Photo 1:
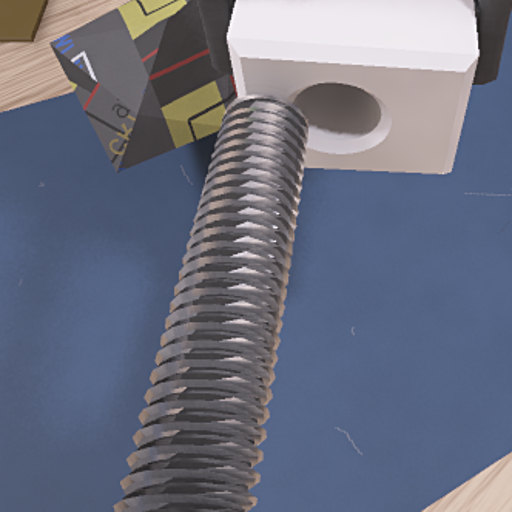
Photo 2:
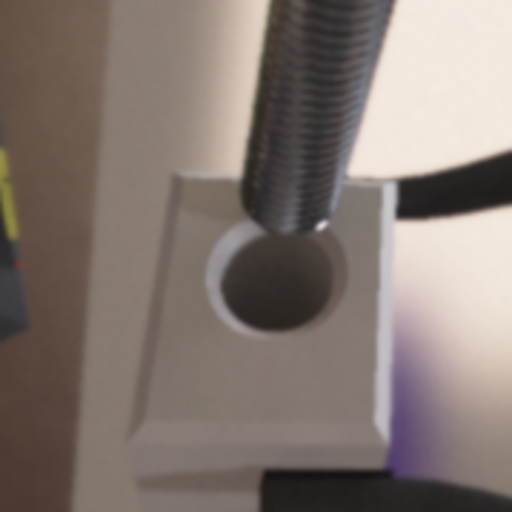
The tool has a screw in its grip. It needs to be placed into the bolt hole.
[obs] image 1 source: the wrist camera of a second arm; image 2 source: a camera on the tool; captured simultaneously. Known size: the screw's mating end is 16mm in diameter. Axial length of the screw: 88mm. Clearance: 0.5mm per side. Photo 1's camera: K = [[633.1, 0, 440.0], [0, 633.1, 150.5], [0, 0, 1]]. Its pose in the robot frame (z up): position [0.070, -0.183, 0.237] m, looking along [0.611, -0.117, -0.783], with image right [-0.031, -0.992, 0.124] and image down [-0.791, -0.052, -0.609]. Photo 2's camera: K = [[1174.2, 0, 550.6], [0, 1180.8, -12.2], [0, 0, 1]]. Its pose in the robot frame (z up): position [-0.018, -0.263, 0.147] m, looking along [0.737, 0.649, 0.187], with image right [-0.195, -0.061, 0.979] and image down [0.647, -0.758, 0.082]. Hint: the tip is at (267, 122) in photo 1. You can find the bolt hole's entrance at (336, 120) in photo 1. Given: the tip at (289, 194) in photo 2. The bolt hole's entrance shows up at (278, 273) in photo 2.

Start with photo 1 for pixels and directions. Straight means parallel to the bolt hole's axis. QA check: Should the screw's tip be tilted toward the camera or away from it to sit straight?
The tip should be tilted 5° toward the camera.
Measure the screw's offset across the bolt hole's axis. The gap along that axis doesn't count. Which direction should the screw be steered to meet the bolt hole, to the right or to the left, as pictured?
It should be steered to the right.
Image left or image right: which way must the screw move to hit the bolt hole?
Image right
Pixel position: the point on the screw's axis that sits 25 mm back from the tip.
(244, 232)
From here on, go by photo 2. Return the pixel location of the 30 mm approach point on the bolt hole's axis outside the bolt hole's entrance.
(281, 167)
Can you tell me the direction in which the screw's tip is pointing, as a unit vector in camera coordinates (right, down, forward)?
[-0.27, 0.64, 0.72]
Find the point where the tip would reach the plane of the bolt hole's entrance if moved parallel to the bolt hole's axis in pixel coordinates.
(289, 200)
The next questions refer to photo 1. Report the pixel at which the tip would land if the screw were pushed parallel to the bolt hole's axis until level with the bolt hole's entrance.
(268, 114)
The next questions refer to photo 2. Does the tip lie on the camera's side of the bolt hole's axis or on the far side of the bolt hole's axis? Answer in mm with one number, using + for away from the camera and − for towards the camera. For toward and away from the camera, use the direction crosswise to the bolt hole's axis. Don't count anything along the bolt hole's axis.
12.5
